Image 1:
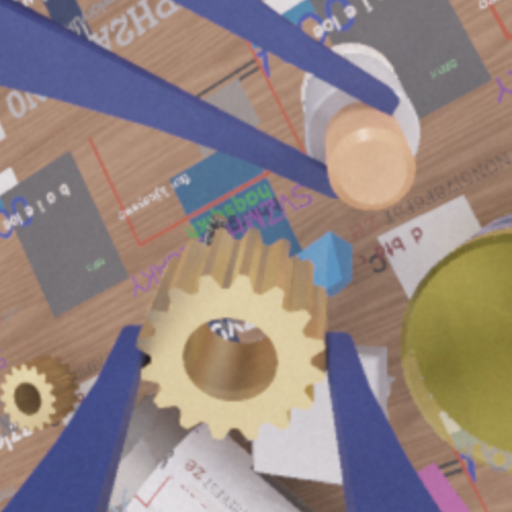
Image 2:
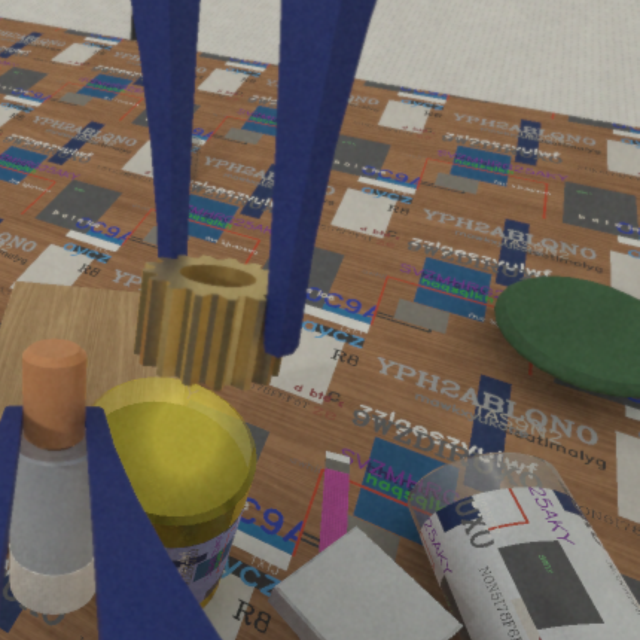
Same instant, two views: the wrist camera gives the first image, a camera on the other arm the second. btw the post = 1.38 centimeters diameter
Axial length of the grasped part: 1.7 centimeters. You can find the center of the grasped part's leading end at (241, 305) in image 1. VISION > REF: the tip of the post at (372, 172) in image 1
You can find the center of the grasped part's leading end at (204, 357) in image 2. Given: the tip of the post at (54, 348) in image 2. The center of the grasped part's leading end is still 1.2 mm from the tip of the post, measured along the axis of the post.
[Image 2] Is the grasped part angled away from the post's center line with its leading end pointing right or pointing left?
left
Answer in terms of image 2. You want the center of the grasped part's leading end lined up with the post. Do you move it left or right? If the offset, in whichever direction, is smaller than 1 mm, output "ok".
left
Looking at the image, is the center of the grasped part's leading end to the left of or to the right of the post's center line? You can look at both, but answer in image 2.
right
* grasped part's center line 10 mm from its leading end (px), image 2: (212, 310)
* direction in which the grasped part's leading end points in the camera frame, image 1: [0.12, -0.34, 0.93]
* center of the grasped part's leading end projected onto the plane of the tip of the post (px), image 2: (204, 363)
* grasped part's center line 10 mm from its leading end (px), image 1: (235, 335)
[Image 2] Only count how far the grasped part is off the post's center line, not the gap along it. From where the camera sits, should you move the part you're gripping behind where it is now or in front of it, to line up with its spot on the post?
Behind
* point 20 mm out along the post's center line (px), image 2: (55, 256)
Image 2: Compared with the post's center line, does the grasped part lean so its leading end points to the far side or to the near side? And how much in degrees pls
far side, 1.0°
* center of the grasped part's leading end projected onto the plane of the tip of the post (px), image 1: (242, 302)
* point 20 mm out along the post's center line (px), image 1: (384, 216)
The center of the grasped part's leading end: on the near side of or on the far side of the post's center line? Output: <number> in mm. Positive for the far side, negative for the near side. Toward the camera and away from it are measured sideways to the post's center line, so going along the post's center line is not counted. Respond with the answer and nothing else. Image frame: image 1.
21.9
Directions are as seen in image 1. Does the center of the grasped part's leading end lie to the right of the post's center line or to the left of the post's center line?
left
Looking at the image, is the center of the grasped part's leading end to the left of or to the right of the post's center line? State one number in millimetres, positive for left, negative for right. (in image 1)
21.7
